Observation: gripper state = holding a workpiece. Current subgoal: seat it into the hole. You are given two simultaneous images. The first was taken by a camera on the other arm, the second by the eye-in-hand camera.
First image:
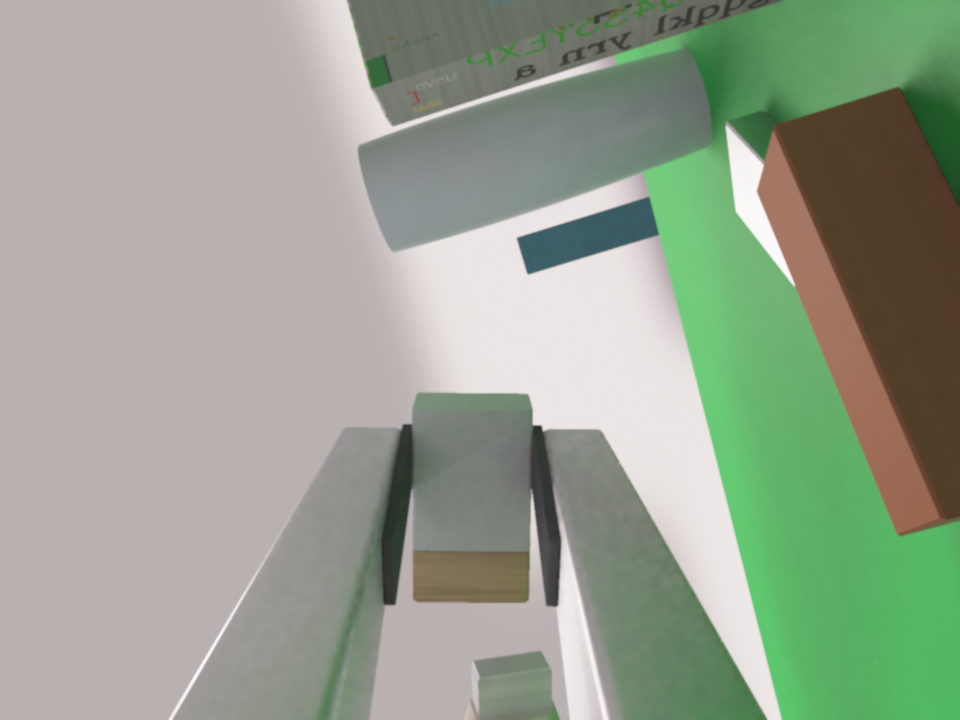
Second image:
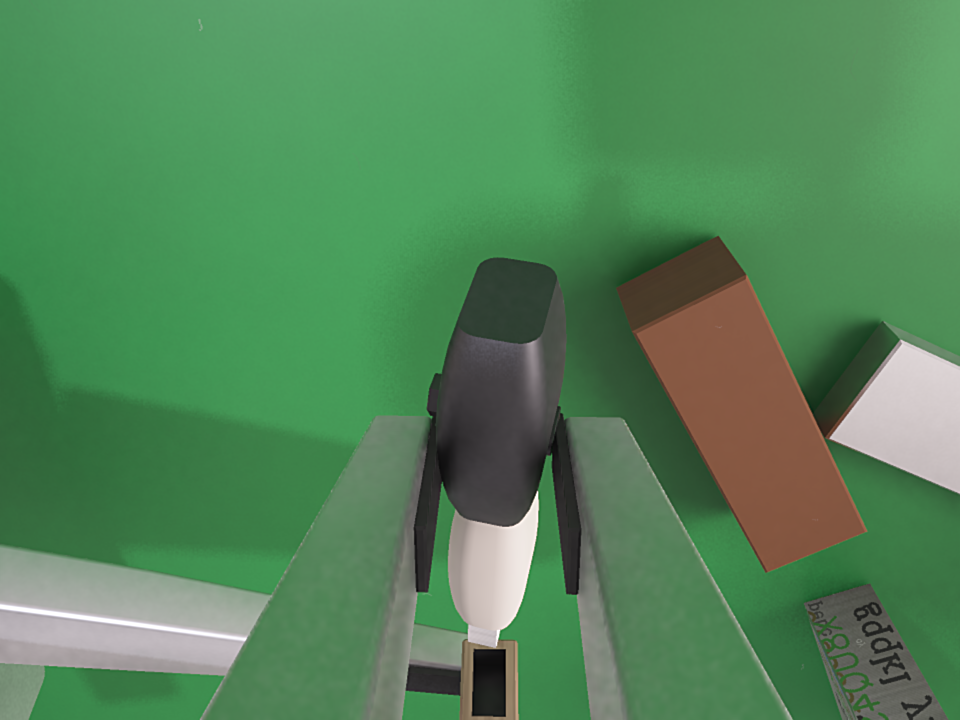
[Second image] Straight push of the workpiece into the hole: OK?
Not yet. Tilt the workpiece's tail end 2° left and 2° to the near side, pivoting on its tip. Turn it 12° counterclockwise, as seen from its tail end. Shift the workpiece 5.1 mm to the near side. Then push it straight in.

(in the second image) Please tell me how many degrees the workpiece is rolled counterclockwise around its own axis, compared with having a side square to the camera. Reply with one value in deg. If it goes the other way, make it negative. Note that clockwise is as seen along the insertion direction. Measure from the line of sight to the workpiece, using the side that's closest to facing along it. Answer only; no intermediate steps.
-9

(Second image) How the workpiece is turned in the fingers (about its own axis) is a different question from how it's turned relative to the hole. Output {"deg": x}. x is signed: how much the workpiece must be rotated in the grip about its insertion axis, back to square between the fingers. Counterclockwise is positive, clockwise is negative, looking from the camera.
{"deg": 12}

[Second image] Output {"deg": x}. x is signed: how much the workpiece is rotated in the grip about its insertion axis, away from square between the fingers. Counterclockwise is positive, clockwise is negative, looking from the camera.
{"deg": -12}
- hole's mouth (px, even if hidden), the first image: (471, 588)
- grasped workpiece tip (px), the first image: (511, 663)
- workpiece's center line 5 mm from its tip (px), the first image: (512, 698)
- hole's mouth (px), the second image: (489, 681)
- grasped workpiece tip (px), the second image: (488, 617)
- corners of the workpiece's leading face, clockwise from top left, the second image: (482, 588), (508, 593), (495, 647), (468, 641)
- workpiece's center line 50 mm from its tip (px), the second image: (504, 370)
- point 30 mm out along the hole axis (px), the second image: (488, 577)
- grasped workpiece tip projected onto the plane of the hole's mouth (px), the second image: (489, 649)
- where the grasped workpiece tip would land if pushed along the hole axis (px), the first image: (512, 588)
